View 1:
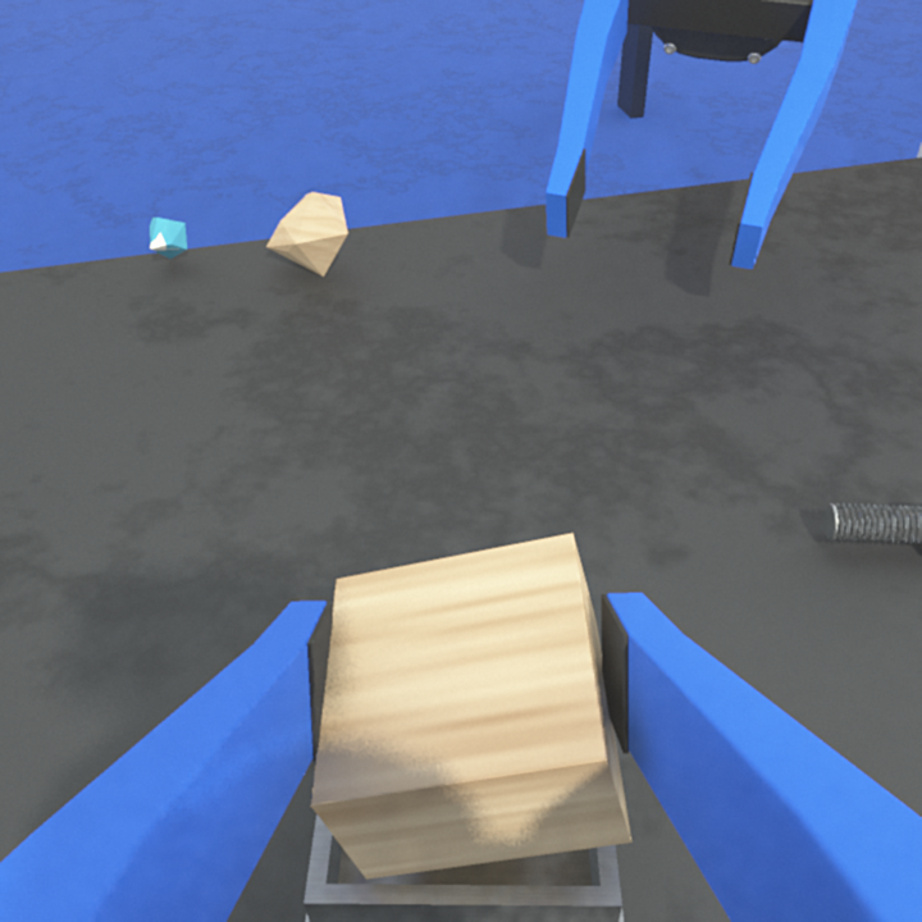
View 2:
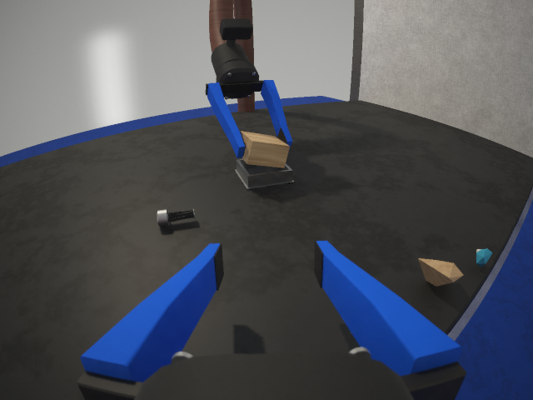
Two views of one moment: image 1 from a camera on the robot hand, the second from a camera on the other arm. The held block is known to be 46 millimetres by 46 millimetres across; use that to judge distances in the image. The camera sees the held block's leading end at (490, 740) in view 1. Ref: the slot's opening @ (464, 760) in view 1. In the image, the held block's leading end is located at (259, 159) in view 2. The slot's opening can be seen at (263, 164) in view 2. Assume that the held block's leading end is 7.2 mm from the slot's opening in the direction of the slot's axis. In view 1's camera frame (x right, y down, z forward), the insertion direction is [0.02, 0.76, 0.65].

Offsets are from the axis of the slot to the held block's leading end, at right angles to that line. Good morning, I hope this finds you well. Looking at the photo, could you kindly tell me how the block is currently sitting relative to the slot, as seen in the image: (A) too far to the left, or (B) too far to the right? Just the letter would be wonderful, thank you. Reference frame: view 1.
B
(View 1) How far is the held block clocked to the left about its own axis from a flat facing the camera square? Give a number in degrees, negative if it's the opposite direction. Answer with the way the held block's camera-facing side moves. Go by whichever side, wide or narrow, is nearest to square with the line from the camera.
19.2
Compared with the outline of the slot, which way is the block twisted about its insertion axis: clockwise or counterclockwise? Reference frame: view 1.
It's twisted counterclockwise.
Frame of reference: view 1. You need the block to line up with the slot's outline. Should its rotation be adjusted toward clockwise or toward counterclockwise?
It should be adjusted toward clockwise.
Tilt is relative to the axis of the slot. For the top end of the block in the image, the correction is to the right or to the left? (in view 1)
right
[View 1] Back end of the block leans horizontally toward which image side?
Left
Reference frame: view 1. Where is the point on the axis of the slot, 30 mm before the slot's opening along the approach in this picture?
(461, 666)
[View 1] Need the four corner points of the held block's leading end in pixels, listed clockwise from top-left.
(380, 659), (596, 621), (632, 842), (366, 879)
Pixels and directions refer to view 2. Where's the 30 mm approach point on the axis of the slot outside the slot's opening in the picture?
(263, 141)
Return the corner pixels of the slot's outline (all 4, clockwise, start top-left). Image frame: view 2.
(239, 160), (274, 156), (289, 169), (249, 174)
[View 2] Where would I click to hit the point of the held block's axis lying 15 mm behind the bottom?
(262, 147)
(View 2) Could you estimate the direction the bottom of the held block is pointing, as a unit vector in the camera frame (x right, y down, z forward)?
[-0.22, 0.89, 0.39]
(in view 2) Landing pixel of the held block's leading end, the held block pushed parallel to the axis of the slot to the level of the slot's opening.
(259, 165)
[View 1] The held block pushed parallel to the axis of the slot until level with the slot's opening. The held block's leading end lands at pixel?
(490, 760)
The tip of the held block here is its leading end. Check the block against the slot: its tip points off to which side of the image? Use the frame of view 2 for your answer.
Left
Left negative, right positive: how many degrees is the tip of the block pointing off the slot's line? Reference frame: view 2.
-12.7°
